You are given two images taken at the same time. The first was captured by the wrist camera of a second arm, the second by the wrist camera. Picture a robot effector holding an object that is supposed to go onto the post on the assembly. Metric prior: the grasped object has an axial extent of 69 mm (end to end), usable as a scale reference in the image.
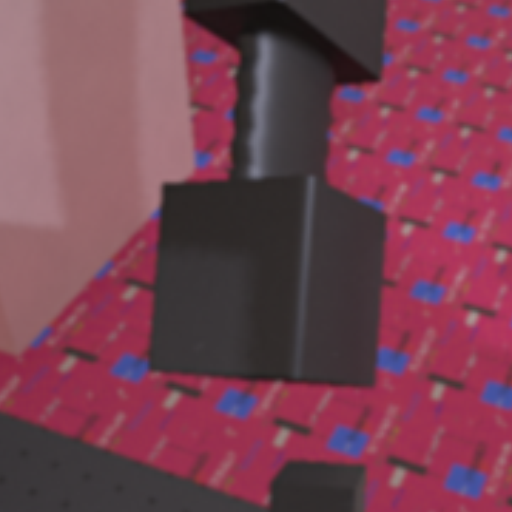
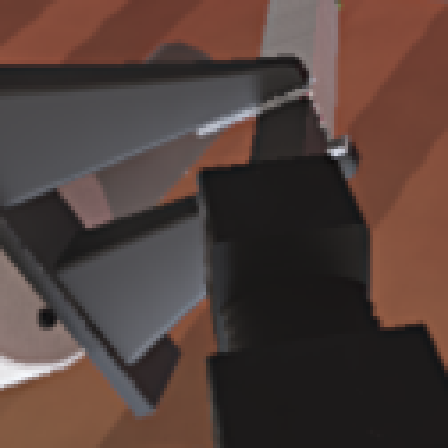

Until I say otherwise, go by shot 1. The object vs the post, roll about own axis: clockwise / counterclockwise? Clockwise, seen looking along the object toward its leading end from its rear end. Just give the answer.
clockwise
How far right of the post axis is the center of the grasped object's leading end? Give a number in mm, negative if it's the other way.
-7.5
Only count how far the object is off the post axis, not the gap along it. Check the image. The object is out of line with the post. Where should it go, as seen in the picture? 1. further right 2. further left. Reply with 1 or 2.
1
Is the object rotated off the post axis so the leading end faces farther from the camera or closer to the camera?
closer
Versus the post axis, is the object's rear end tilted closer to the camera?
no
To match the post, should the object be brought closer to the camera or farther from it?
Closer
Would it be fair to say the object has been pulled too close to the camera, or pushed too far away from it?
pushed
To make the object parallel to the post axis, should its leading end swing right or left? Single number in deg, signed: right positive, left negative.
2.7
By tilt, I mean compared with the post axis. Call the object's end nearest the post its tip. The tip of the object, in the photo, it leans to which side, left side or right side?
left
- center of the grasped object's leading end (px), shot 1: (265, 380)
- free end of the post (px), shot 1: (320, 473)
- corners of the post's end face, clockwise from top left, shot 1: (288, 458), (367, 464), (355, 488), (269, 482)
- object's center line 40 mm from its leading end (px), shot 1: (287, 81)
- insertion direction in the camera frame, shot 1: [-0.04, 0.98, 0.19]
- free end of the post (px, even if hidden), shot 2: (282, 224)
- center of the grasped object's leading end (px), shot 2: (270, 222)
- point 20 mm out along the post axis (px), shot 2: (275, 293)
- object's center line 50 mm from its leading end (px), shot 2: (328, 412)
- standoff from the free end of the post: 11.6 mm
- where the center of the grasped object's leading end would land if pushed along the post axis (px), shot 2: (275, 184)
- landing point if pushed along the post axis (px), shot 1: (264, 464)
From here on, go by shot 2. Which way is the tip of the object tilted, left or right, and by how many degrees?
Left, 11.5 degrees
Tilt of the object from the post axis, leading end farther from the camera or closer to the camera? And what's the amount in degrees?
farther, 5.9°
